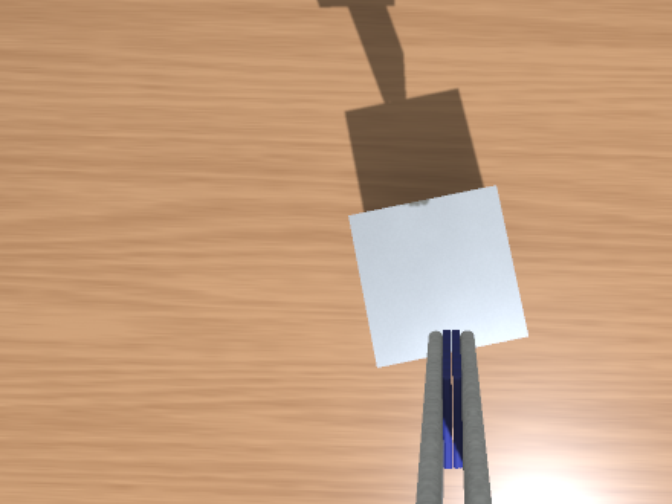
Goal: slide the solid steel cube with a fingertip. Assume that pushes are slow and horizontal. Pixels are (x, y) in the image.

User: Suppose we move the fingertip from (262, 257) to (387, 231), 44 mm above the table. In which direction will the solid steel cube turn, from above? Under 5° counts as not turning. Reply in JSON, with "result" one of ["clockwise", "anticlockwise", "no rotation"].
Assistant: {"result": "clockwise"}
